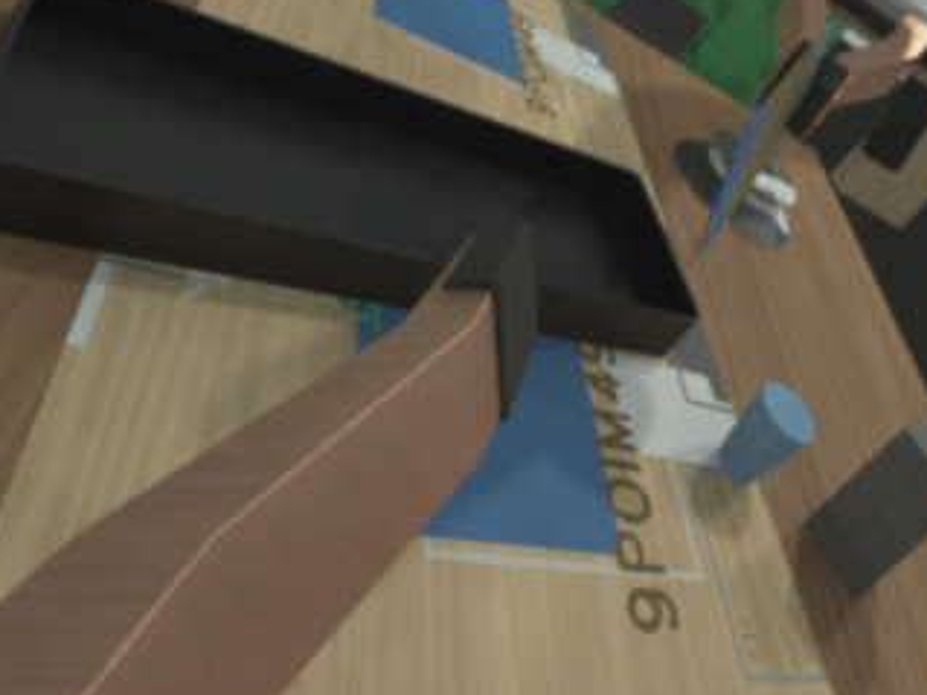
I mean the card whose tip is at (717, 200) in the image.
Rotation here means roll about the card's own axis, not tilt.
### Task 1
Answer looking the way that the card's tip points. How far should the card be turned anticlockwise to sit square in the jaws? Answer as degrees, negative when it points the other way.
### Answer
12
